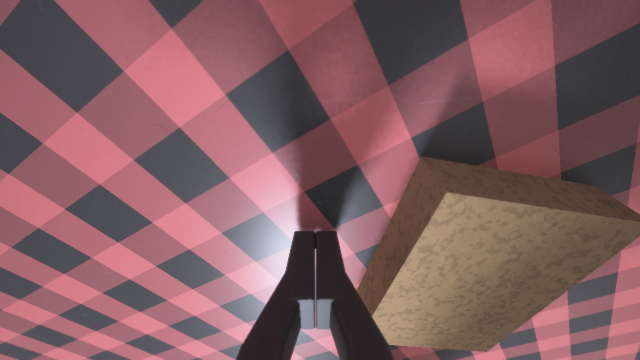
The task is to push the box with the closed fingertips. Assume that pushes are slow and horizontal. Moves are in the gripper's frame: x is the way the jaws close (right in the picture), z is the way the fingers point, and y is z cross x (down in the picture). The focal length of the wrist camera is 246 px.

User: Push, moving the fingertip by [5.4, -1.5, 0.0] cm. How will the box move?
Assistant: It slides, and turns clockwise by about 20° (seen from above).
